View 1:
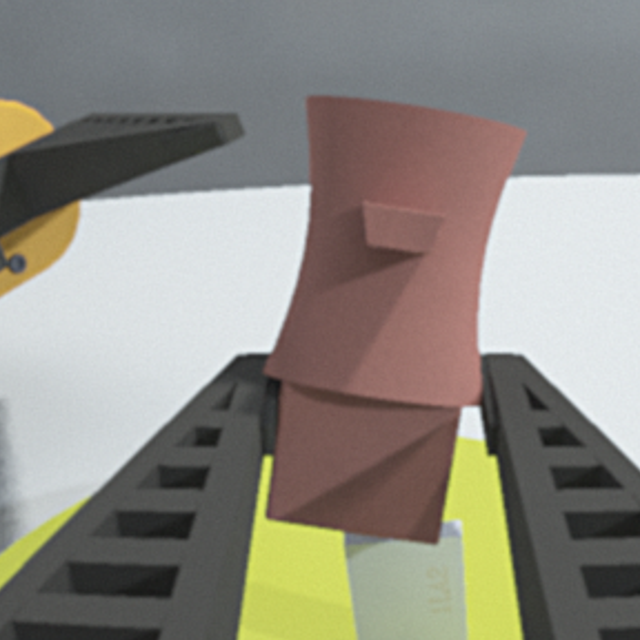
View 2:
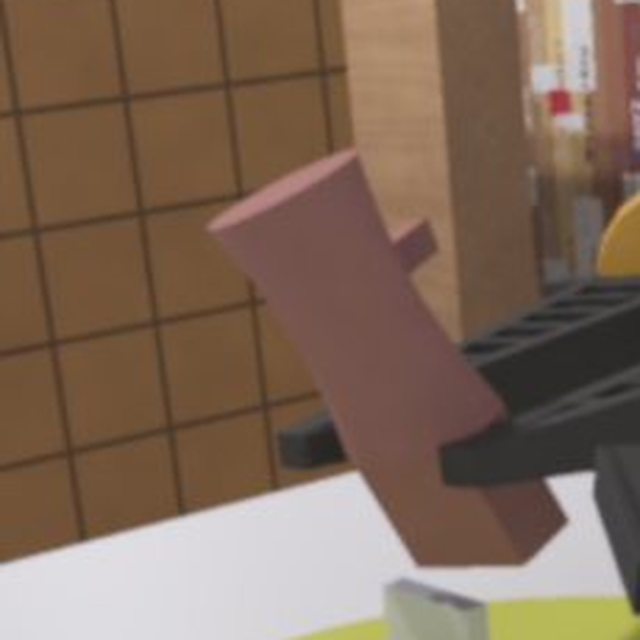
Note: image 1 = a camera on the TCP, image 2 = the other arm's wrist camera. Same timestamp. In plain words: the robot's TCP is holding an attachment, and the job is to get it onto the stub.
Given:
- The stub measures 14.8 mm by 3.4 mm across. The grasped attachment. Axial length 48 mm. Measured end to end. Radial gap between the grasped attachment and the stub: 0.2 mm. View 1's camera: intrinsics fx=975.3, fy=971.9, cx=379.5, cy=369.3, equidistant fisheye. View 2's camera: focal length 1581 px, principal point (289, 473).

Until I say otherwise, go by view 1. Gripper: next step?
Tilt the attachment's back end 15° left and 20° toward the camera, pivoting on its bottom. Shift the attachment 5.9 mm right and 4.4 mm away from the camera. Then guide it straight on.
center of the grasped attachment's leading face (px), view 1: (352, 523)
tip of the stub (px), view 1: (402, 532)
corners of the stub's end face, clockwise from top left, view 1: (343, 529), (460, 520), (462, 536), (343, 545)
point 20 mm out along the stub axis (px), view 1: (388, 393)
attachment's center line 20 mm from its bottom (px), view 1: (378, 357)
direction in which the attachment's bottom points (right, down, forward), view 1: [-0.15, 0.98, 0.12]
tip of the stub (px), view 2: (432, 593)
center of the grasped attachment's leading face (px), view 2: (491, 546)
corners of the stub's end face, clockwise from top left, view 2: (381, 584), (402, 576), (487, 602), (465, 611)
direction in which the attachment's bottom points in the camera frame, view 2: [0.51, 0.82, 0.25]
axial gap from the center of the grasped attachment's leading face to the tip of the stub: 5.6 mm
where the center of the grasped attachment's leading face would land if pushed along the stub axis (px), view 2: (495, 591)
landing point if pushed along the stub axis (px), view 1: (356, 560)
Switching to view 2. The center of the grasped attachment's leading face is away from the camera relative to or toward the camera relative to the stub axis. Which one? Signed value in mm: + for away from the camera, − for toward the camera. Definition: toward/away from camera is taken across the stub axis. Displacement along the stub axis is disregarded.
-1.0
